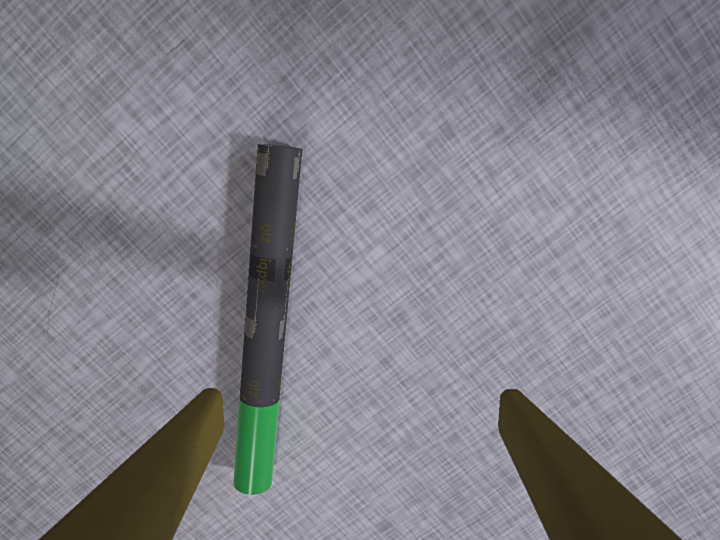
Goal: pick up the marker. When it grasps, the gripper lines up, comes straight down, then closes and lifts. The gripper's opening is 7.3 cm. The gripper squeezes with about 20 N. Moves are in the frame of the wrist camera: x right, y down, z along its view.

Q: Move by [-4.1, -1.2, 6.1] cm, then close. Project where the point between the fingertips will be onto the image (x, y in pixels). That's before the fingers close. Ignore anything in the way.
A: [252, 335]

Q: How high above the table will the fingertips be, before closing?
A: 1.6 cm

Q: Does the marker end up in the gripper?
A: No

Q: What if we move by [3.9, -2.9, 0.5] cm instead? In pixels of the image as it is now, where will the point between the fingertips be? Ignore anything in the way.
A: [501, 298]

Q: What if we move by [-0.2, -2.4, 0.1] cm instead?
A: [354, 318]

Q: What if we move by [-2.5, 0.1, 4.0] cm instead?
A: [287, 383]

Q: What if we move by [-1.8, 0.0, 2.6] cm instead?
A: [301, 388]

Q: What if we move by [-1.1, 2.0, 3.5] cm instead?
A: [326, 442]

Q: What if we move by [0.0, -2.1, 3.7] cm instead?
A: [360, 318]
